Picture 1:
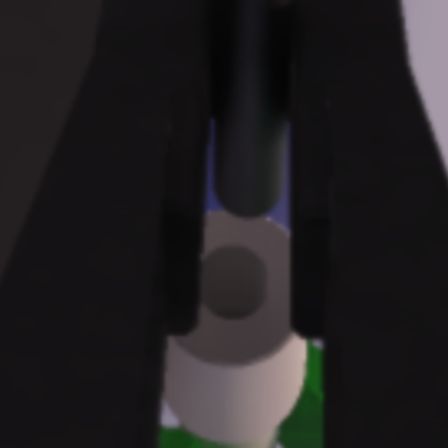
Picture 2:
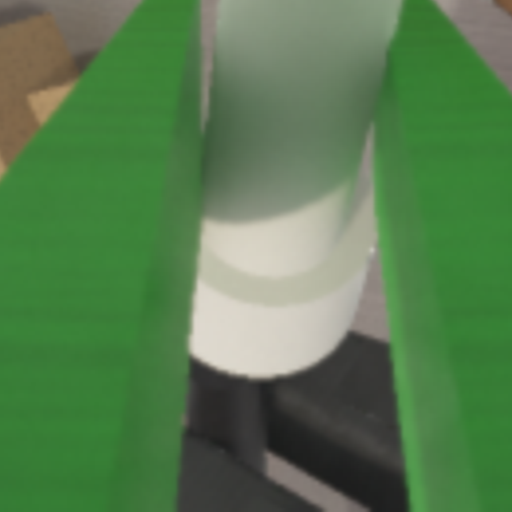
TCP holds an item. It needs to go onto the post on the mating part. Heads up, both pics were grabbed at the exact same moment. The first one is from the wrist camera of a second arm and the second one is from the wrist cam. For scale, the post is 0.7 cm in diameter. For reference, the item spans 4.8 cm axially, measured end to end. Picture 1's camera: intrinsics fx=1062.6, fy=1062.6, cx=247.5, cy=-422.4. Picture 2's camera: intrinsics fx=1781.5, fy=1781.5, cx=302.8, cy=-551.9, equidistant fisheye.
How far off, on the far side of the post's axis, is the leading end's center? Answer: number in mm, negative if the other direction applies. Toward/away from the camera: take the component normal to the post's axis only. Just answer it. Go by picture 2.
-0.8
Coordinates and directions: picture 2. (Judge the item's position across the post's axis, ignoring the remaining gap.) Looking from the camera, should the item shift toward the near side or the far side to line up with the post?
Far side
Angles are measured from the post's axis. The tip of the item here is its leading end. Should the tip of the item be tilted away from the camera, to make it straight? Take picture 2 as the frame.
No
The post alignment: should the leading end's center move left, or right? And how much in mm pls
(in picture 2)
Left, 3.2 mm
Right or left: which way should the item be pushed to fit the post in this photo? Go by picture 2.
It should be pushed to the left.
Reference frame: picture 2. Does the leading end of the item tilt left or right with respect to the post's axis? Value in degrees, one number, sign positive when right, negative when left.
-5.6
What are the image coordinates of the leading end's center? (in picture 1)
(232, 281)
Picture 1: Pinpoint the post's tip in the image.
(248, 181)
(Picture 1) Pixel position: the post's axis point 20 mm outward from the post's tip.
(245, 288)
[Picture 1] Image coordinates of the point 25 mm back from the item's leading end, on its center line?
(228, 426)
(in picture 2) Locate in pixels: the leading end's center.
(256, 288)
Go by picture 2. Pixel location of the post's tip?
(220, 353)
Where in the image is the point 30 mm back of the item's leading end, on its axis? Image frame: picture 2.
(294, 83)
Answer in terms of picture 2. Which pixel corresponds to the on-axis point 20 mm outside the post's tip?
(211, 231)
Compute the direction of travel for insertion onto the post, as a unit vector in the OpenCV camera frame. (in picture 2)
[0.00, 0.84, 0.55]
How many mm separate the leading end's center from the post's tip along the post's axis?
12.3 mm
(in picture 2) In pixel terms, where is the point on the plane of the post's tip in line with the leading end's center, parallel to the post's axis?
(259, 359)
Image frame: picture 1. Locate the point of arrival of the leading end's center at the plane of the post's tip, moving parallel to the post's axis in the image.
(233, 213)
